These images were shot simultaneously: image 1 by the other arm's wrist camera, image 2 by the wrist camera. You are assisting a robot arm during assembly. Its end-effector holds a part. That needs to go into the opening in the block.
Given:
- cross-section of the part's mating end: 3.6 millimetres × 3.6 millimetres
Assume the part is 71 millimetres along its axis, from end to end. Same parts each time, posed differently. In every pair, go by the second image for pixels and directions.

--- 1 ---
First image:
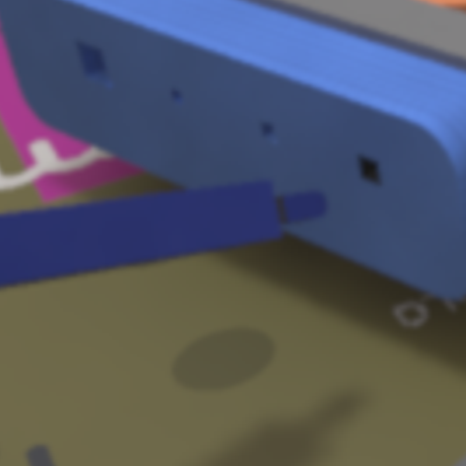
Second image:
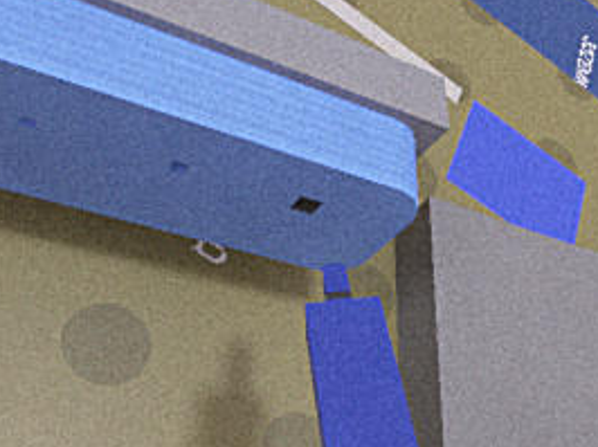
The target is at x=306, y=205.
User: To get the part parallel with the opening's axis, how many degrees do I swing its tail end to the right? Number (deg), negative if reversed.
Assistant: -7
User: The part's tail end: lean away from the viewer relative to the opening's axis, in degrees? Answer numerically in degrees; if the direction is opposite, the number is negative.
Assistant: -20
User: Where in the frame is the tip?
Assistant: x=332, y=267
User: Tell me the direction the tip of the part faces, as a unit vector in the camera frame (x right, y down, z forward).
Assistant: [-0.19, -0.63, 0.76]

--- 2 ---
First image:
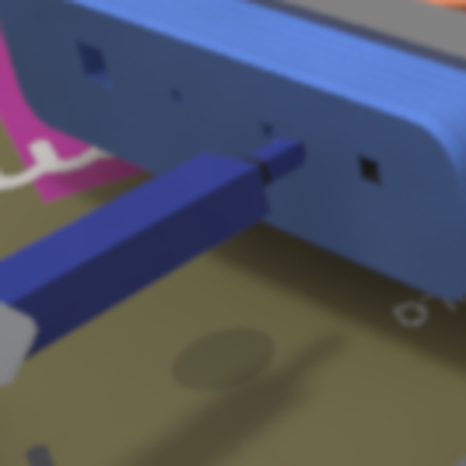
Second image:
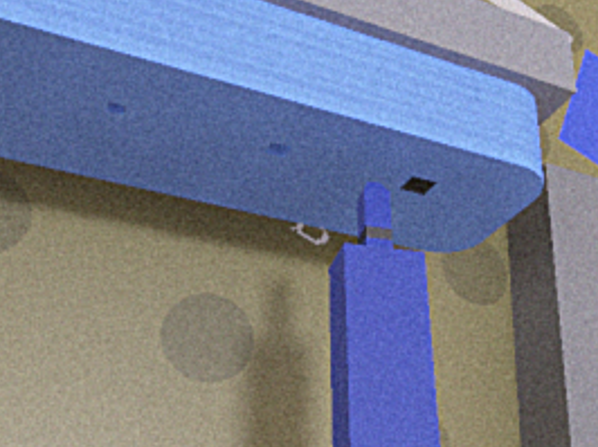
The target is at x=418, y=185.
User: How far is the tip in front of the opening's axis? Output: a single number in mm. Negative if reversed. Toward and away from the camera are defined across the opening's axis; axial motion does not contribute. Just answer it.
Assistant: 6.7
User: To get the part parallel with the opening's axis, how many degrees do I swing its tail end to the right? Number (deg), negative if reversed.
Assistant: -3
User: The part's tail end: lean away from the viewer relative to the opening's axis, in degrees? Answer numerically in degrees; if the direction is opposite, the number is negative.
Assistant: 0
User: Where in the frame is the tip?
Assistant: x=372, y=185
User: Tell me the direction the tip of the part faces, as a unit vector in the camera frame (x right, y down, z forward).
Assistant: [-0.06, -0.89, 0.46]
